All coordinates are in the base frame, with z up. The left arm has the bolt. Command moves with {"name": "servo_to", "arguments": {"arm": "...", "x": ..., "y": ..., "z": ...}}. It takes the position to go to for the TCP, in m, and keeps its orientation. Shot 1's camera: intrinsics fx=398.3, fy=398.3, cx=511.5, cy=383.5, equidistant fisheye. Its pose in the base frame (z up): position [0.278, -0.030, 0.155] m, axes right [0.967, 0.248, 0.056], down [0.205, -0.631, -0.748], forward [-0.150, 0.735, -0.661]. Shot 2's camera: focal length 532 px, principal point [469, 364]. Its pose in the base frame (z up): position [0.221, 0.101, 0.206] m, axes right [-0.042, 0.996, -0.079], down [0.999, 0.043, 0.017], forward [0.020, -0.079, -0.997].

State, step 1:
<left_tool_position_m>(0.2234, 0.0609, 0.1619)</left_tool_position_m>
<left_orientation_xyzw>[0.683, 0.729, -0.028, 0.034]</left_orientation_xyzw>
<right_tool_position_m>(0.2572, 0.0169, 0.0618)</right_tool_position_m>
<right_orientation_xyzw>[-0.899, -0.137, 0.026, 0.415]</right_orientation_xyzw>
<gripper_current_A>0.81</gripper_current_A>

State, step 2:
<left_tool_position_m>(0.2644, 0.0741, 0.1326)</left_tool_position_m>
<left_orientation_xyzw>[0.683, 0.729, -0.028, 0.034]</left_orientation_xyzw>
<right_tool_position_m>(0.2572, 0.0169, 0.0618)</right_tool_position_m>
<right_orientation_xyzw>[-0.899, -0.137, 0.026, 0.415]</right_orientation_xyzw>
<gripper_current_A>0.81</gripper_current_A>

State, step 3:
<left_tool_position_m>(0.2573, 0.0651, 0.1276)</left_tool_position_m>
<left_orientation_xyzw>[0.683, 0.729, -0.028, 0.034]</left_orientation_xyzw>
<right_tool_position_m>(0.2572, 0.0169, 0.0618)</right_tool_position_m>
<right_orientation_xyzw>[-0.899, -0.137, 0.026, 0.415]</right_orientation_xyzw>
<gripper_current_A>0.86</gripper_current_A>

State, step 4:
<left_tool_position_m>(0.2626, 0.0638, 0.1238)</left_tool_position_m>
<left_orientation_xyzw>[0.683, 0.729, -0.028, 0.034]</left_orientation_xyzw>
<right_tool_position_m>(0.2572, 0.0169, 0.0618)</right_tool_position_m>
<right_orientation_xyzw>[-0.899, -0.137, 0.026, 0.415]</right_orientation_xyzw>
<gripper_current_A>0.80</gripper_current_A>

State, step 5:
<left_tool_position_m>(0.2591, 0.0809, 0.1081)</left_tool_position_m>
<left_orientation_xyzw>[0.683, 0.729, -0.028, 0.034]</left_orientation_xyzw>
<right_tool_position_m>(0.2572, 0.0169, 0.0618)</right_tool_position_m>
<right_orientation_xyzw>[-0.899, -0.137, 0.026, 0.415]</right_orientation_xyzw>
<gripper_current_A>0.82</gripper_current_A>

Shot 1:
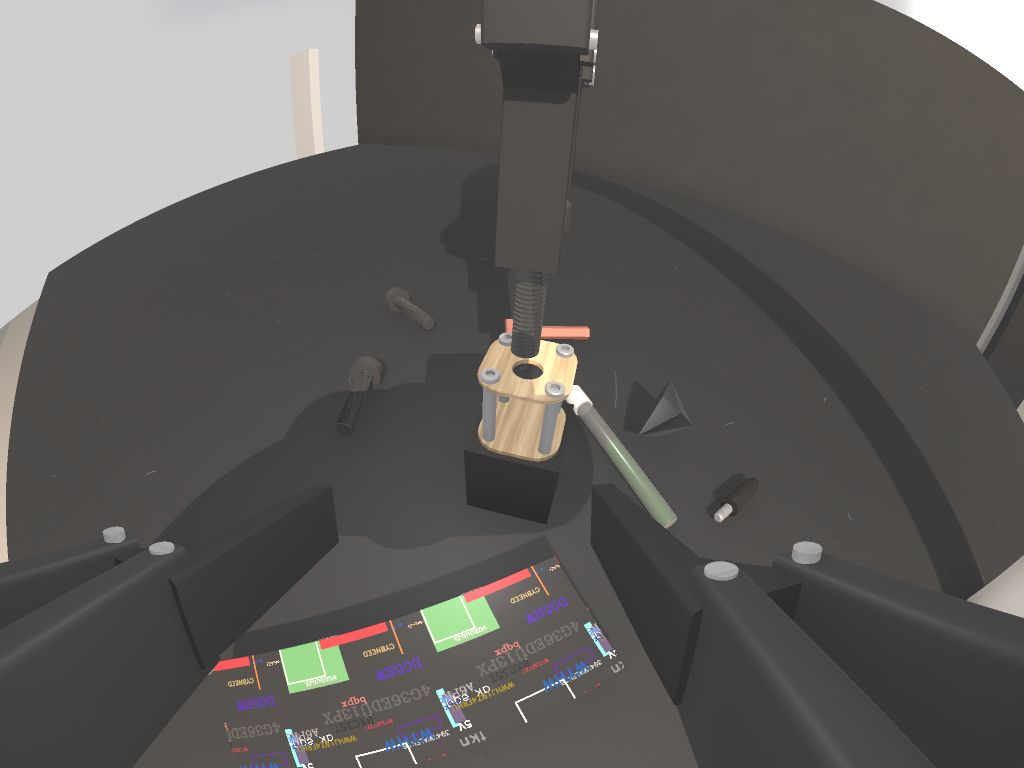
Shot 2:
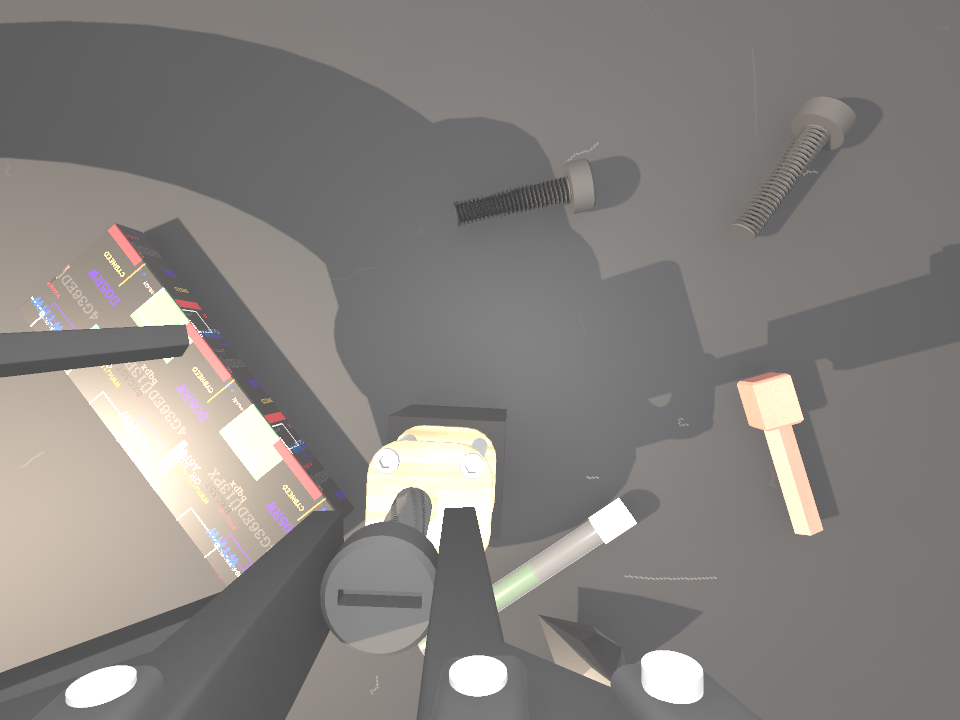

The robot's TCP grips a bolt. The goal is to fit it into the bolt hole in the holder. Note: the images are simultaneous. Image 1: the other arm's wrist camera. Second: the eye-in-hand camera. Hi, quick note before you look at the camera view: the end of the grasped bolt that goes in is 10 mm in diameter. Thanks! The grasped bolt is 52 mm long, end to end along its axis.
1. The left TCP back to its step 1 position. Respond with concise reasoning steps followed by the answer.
Now at (0.2591, 0.0809, 0.1081)
Move by (-0.0357, -0.0200, 0.0538)
x: 0.2591 - 0.0357 = 0.2234
y: 0.0809 - 0.0200 = 0.0609
z: 0.1081 + 0.0538 = 0.1619
Final answer: {"name": "servo_to", "arguments": {"arm": "left", "x": 0.2234, "y": 0.0609, "z": 0.1619}}
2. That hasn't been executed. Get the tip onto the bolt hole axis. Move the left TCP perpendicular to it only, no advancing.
{"name": "servo_to", "arguments": {"arm": "left", "x": 0.2608, "y": 0.0809, "z": 0.1081}}
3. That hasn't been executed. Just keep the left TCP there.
{"name": "servo_to", "arguments": {"arm": "left", "x": 0.2591, "y": 0.0809, "z": 0.1081}}
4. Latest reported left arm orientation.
[0.683, 0.729, -0.028, 0.034]
